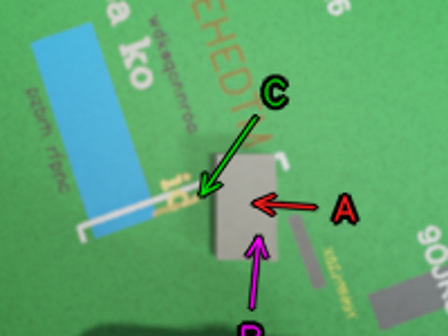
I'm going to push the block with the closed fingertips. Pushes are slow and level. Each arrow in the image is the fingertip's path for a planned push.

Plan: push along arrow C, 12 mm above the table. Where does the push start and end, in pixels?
From [255, 117] to [202, 194]

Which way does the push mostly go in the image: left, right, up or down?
down

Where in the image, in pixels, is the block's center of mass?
[243, 203]

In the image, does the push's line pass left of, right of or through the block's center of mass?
Left of it

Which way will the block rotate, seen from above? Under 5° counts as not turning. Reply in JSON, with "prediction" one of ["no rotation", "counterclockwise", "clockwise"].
{"prediction": "counterclockwise"}
